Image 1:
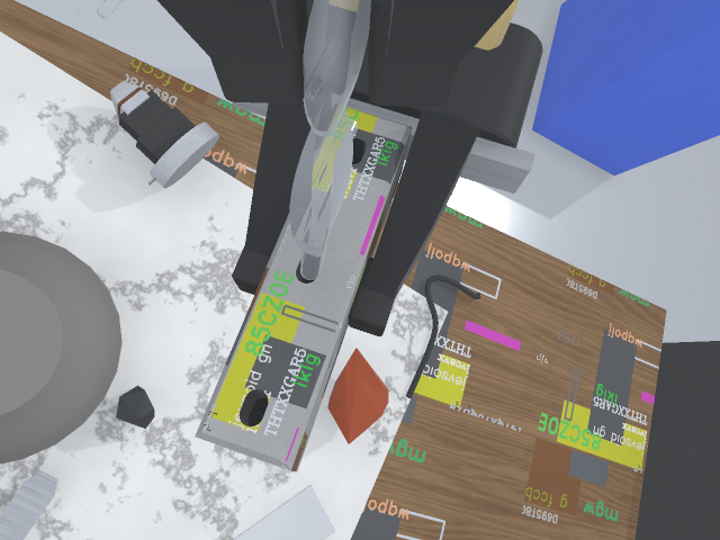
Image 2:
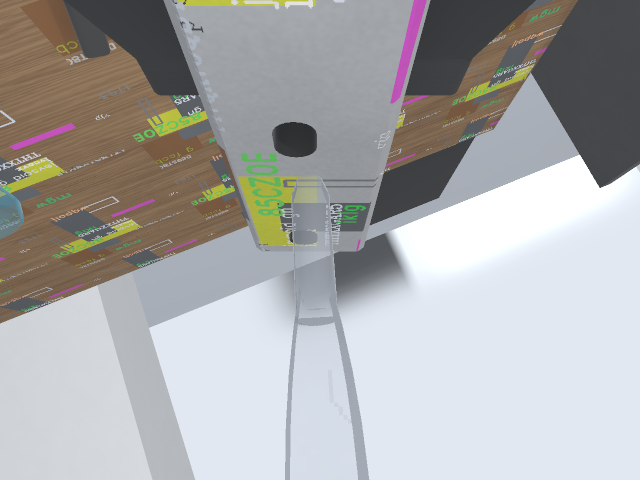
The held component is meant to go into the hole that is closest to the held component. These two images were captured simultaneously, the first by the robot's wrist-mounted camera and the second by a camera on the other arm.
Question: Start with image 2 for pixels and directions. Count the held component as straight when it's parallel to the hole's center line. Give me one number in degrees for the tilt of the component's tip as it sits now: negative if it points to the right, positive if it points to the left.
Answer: +3°

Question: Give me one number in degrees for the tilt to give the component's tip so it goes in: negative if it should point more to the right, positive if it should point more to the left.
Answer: -3°

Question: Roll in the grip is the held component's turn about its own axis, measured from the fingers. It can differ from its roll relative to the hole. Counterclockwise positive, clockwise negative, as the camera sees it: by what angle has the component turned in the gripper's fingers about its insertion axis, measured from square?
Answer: -19°

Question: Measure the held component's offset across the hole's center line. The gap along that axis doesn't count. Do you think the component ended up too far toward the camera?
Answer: No

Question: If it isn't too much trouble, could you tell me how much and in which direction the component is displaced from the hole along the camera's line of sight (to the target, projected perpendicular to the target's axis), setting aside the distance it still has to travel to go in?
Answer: 1.9 mm away from the camera

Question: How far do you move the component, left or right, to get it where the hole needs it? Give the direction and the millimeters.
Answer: 1.9 mm left

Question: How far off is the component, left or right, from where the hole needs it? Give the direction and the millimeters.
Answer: 1.9 mm right

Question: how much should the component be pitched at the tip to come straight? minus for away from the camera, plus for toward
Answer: +4°

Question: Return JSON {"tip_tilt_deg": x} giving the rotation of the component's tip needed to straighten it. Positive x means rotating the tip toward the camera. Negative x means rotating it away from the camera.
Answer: {"tip_tilt_deg": 4}

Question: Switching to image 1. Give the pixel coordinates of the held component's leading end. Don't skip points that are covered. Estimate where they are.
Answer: (312, 270)

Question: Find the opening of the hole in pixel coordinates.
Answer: (308, 267)

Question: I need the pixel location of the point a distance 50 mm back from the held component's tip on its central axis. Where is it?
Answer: (326, 145)

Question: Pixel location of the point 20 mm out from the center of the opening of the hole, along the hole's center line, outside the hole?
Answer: (305, 235)

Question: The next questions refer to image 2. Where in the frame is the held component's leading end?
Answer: (309, 184)

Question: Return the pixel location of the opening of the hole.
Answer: (295, 140)

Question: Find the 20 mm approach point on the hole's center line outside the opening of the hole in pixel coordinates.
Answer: (292, 297)

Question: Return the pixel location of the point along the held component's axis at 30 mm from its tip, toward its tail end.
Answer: (323, 442)

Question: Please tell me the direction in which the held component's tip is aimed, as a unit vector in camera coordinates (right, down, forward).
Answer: [-0.06, -0.91, 0.40]

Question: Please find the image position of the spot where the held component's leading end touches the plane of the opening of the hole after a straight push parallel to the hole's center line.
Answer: (309, 148)

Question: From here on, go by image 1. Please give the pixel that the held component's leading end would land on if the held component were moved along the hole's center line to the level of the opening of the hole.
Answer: (312, 277)

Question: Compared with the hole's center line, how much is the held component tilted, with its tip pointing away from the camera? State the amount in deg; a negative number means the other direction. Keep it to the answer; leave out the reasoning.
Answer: -2

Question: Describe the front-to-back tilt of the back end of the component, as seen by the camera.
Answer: Leaning away from the camera
